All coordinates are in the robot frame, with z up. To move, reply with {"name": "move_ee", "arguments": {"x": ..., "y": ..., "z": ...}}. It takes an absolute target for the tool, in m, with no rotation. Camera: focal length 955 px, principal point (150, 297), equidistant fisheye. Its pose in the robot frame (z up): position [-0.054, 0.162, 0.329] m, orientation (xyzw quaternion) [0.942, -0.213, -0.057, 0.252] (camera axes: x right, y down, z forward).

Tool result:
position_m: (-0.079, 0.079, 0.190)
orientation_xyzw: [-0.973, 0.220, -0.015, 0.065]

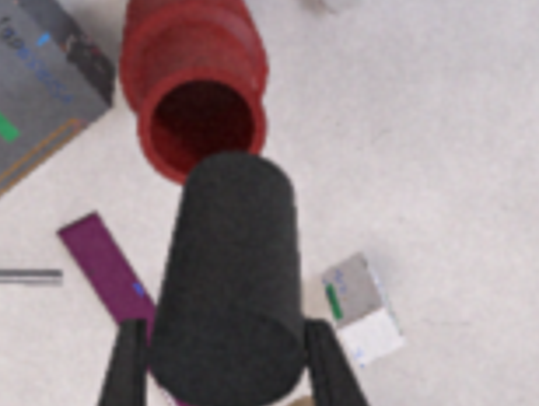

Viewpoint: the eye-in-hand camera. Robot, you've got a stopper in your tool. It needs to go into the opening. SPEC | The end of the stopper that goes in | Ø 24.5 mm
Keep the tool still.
{"name": "move_ee", "arguments": {"x": -0.079, "y": 0.079, "z": 0.190}}
